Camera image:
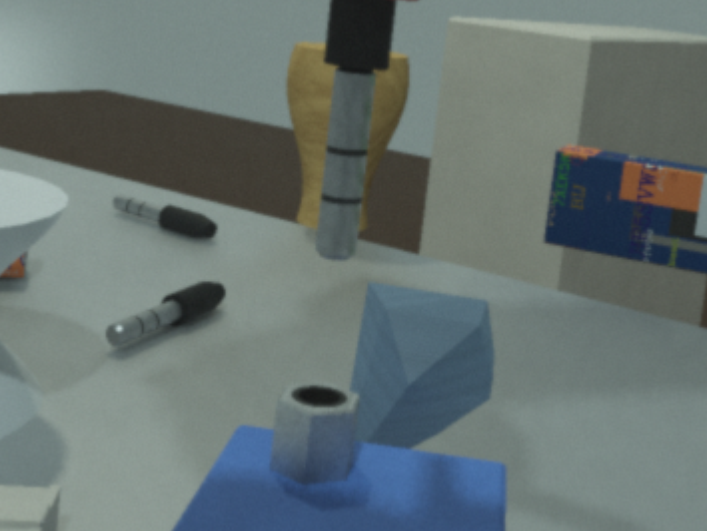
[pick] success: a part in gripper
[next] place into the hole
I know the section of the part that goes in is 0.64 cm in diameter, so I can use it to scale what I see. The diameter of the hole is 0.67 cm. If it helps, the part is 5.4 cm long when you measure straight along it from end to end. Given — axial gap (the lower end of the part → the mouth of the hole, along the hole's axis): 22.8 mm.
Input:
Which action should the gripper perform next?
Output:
It's lined up and straight, so slide it straight in.
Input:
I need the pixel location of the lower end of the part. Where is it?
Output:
[335, 256]
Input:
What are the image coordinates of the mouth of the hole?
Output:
[319, 396]
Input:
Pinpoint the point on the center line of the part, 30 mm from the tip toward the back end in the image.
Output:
[356, 65]
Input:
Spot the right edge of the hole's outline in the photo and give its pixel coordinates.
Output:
[340, 398]
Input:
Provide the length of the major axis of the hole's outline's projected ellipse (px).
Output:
42 px
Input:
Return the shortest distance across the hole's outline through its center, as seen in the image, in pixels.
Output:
16 px
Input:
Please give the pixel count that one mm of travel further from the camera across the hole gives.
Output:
2.4
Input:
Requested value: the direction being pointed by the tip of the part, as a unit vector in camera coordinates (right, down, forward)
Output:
[-0.12, 0.99, 0.11]
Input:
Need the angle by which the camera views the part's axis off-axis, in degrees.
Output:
75°
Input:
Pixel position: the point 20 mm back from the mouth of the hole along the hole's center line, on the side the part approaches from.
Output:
[333, 273]
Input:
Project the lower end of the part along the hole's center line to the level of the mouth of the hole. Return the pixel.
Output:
[319, 396]
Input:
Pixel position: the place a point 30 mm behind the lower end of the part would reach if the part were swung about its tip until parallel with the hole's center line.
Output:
[356, 65]
